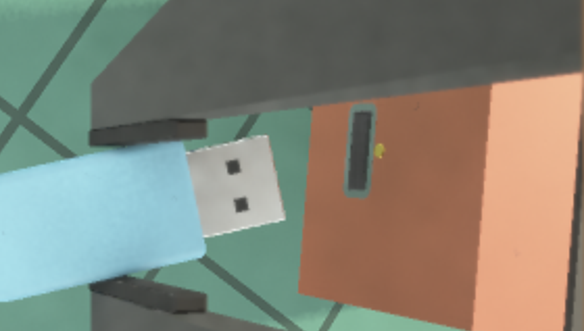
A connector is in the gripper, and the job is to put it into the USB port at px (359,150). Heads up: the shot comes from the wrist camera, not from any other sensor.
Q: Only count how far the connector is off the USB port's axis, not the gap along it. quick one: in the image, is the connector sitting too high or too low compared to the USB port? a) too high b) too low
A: b

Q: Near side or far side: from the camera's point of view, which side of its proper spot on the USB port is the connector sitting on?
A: Near side

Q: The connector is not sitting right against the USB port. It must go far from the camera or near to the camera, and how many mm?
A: Far from the camera, by 10.4 mm.

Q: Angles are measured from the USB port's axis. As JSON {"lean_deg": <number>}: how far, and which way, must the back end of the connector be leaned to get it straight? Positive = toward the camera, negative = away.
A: {"lean_deg": 17}

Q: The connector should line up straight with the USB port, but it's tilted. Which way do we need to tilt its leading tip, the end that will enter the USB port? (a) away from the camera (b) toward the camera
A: a

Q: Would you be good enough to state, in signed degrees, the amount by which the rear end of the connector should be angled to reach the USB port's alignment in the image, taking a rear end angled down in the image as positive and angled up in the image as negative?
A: -18°

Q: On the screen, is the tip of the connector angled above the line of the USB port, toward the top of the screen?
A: Yes
